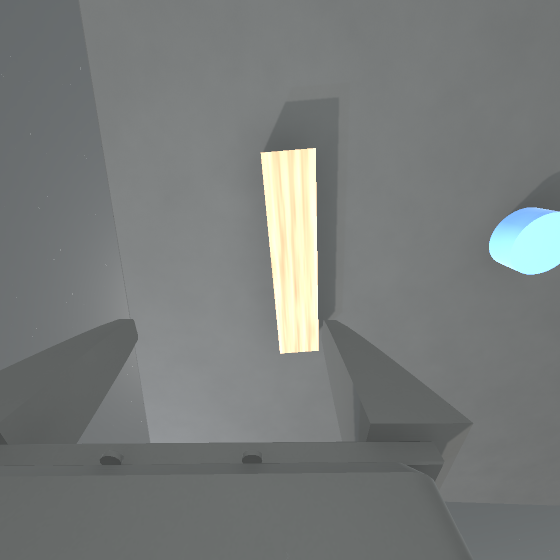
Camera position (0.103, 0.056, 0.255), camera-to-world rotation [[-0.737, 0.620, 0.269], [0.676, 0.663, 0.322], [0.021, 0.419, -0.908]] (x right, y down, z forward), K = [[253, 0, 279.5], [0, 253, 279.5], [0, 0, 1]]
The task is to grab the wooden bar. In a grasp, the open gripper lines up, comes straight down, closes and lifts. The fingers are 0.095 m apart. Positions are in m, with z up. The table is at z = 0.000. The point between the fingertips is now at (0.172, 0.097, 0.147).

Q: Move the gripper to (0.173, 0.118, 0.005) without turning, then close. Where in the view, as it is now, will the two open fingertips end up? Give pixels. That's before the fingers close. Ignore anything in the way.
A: (220, 260) and (311, 261)

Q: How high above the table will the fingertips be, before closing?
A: 0.005 m

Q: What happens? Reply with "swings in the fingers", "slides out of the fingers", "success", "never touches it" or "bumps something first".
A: bumps something first
